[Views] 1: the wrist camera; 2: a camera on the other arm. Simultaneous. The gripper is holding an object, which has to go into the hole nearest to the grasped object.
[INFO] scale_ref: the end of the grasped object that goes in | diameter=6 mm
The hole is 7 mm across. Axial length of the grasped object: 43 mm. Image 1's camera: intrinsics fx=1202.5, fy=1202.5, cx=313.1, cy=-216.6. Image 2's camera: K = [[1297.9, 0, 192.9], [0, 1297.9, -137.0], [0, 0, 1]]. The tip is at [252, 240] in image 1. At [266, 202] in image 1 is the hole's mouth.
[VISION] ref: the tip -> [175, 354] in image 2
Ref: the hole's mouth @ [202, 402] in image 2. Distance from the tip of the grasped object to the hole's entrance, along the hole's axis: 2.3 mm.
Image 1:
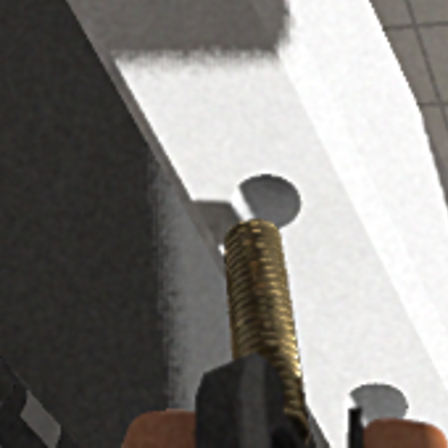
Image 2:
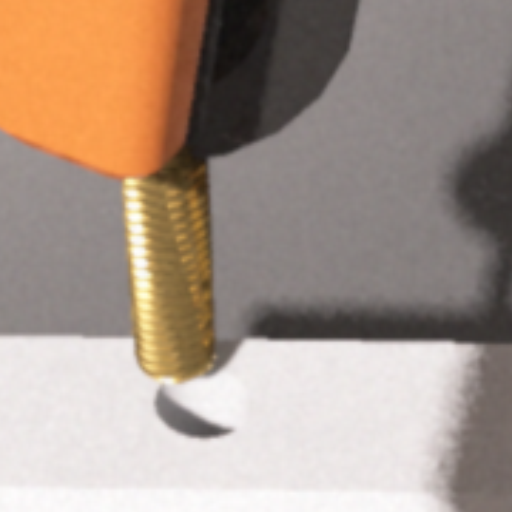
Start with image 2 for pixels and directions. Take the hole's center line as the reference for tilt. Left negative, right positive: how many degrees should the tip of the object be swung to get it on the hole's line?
-3.2°
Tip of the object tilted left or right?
Right
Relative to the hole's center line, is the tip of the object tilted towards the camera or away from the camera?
Away
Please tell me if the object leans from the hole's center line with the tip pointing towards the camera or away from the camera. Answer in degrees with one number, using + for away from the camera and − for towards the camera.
6.8
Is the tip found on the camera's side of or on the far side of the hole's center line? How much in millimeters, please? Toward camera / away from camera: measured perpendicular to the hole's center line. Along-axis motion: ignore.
2.2 mm to the far side
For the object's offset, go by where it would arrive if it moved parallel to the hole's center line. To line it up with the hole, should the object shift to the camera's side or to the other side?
the camera's side
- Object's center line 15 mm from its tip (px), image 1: [266, 363]
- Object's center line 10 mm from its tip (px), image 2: [169, 247]
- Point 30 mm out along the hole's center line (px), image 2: [215, 20]
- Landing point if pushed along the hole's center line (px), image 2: [174, 379]
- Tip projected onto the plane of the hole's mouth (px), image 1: [253, 224]
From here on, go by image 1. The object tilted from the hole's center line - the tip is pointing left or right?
Left
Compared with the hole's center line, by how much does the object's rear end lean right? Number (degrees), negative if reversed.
7.5
